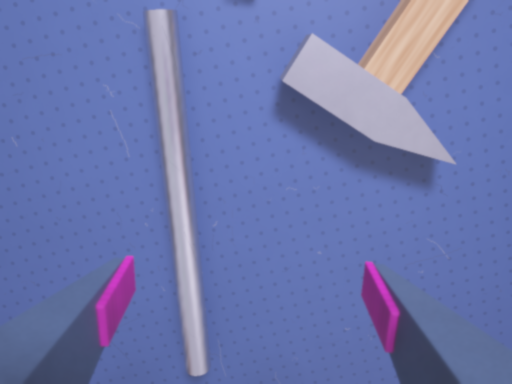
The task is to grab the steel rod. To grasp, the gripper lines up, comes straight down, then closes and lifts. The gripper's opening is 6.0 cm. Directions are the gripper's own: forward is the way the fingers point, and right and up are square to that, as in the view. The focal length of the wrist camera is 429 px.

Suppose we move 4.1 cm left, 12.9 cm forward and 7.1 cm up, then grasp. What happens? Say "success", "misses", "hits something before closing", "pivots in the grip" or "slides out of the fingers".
pivots in the grip
